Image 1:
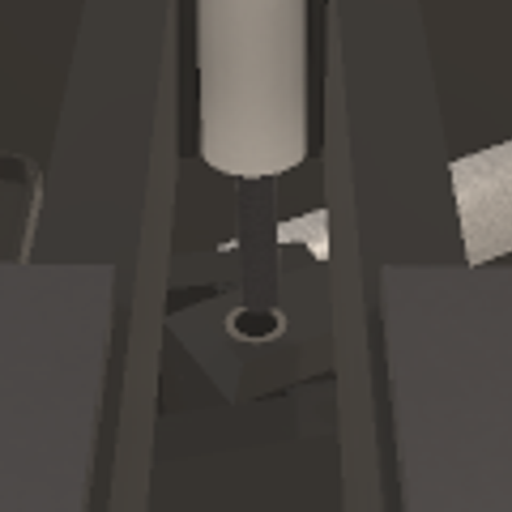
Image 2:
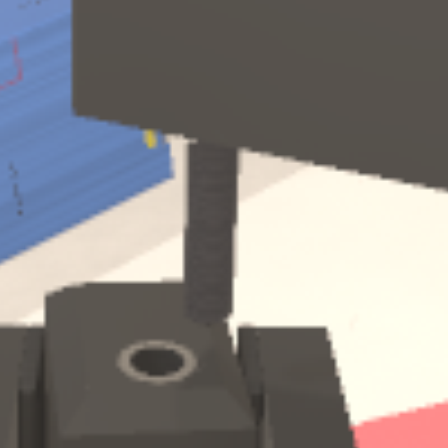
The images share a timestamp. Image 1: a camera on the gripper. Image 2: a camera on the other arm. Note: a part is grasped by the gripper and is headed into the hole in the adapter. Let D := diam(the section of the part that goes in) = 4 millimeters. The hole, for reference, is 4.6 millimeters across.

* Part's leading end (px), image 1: (259, 305)
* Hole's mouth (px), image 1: (255, 323)
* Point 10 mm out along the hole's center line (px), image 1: (256, 239)
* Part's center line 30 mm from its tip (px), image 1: (251, 36)
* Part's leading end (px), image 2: (207, 316)
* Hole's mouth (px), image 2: (157, 361)
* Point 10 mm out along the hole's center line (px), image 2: (160, 254)
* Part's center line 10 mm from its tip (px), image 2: (211, 206)
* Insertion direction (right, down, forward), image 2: [-0.05, 0.88, 0.47]
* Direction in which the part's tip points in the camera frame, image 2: [-0.04, 0.87, 0.50]
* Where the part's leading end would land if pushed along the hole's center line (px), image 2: (204, 370)
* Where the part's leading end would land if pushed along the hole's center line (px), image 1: (259, 348)
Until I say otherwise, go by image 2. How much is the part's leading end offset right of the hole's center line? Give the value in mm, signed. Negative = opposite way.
3.9
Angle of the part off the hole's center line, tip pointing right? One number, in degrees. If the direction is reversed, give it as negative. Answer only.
1
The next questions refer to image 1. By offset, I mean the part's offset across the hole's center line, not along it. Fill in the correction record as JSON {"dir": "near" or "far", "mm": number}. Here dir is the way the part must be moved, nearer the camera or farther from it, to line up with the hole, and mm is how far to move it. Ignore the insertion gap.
{"dir": "far", "mm": 4.0}
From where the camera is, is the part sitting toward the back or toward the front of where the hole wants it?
front
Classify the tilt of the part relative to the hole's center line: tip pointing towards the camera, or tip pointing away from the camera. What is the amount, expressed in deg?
0 degrees
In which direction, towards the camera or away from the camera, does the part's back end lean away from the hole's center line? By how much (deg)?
0 degrees
